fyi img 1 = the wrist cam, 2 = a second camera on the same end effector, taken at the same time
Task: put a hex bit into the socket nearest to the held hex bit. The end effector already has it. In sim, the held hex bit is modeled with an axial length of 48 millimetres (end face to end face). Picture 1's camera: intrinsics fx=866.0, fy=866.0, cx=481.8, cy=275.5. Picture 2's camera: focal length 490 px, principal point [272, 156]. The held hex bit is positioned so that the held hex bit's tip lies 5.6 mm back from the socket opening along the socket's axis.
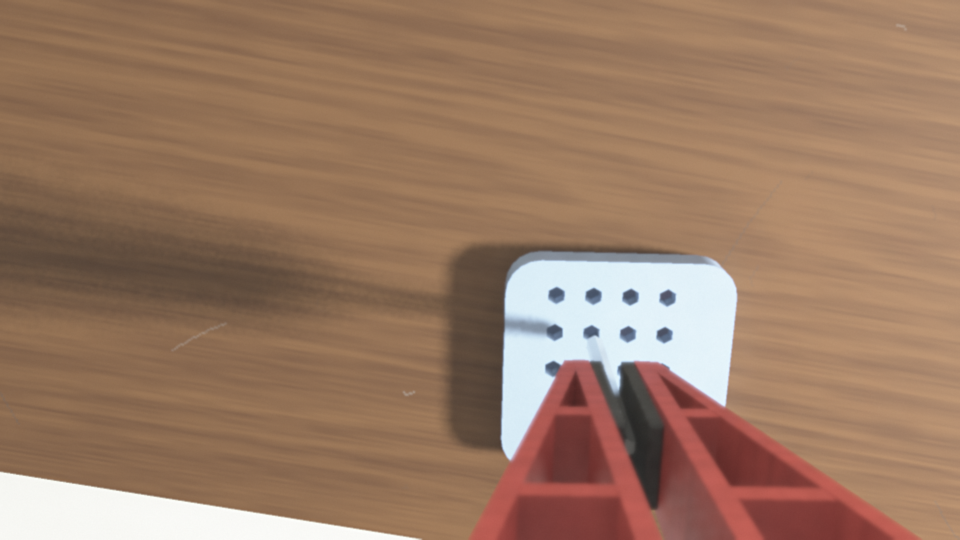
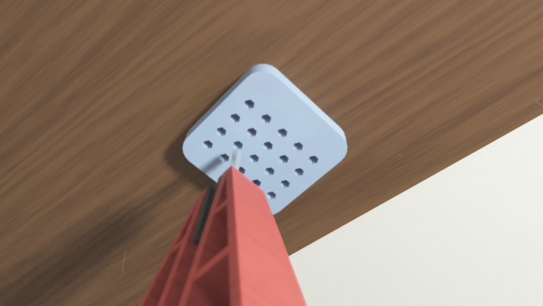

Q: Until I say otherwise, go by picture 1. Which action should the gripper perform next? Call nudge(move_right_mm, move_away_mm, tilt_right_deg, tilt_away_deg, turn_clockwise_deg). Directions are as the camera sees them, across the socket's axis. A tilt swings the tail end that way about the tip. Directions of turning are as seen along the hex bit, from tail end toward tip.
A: nudge(0.0, -0.2, 0, 0, 0)
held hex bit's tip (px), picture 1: [594, 343]
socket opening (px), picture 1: [591, 333]
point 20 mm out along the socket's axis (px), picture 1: [601, 368]
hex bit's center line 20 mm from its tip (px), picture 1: [605, 380]
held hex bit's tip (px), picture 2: [237, 152]
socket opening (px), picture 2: [237, 145]
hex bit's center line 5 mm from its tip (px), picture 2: [235, 159]
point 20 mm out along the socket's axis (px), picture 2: [233, 172]
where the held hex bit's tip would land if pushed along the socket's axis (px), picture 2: [238, 145]
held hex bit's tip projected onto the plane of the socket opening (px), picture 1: [591, 334]
